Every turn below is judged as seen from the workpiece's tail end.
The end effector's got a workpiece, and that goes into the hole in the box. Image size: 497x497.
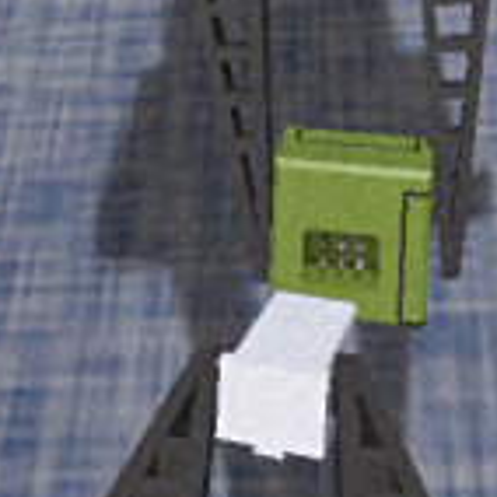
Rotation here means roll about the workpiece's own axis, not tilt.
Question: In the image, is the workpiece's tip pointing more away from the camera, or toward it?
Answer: Away
